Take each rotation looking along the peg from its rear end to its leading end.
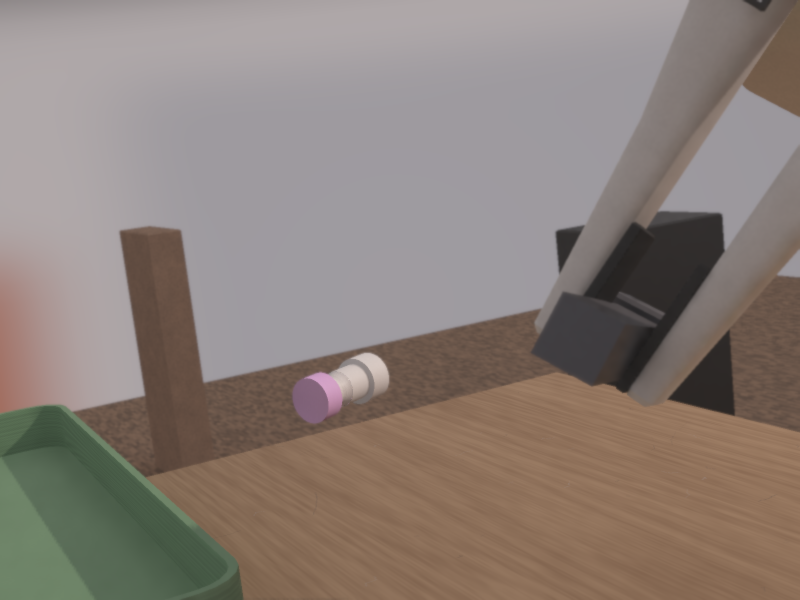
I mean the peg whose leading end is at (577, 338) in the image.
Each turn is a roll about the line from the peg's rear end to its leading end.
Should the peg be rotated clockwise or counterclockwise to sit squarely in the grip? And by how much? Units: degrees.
counterclockwise, 6°
